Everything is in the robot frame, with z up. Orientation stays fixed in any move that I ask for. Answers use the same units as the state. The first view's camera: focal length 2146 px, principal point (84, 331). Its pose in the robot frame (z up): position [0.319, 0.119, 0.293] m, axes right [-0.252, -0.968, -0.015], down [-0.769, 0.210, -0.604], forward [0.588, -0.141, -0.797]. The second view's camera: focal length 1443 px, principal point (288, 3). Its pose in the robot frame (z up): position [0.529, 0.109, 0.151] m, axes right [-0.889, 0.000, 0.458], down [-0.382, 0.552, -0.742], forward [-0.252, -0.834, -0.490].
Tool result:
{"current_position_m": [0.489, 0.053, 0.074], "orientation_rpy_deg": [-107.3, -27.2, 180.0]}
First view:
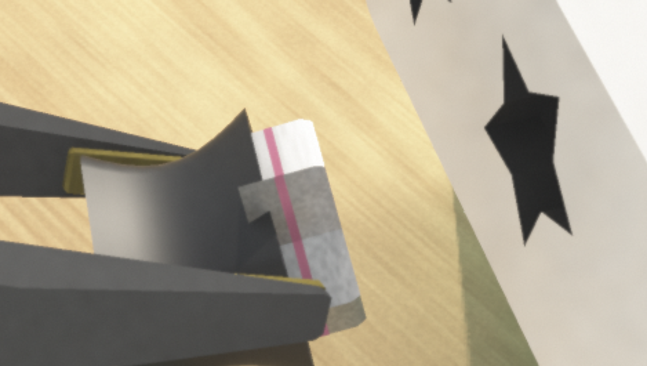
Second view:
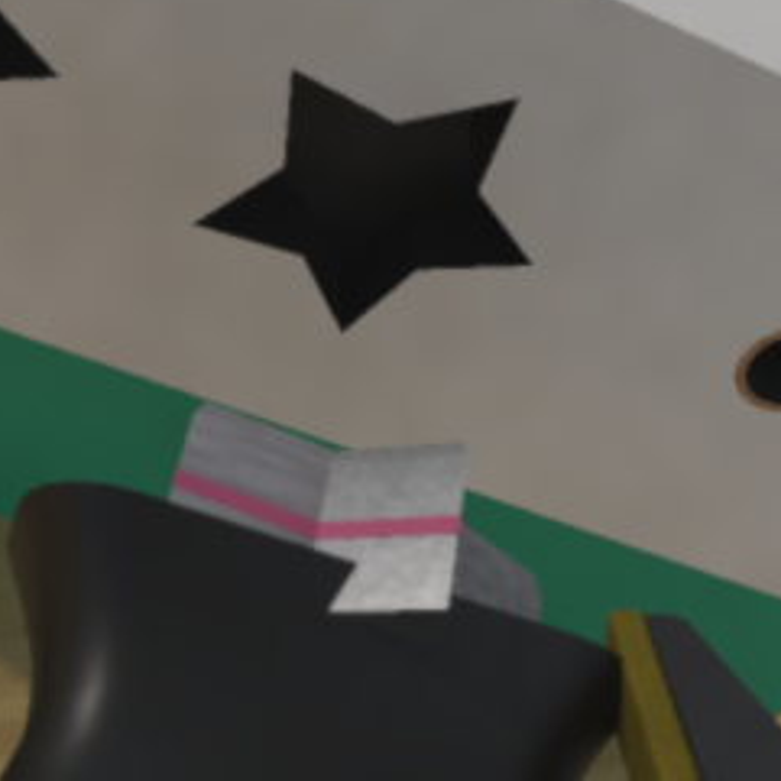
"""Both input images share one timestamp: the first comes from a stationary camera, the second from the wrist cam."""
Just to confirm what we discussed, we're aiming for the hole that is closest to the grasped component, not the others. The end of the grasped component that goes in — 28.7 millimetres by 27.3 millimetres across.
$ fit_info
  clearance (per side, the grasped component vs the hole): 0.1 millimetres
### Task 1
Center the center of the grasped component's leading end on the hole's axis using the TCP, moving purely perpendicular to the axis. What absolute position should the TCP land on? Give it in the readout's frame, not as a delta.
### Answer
[0.489, 0.053, 0.081]
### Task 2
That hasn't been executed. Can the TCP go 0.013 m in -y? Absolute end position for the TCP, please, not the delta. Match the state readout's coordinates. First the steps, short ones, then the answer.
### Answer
Now at [0.489, 0.053, 0.074]
Move by [0.000, -0.013, 0.000]
x: 0.489 + 0.000 = 0.489
y: 0.053 - 0.013 = 0.040
z: 0.074 + 0.000 = 0.074
Answer: [0.489, 0.040, 0.074]
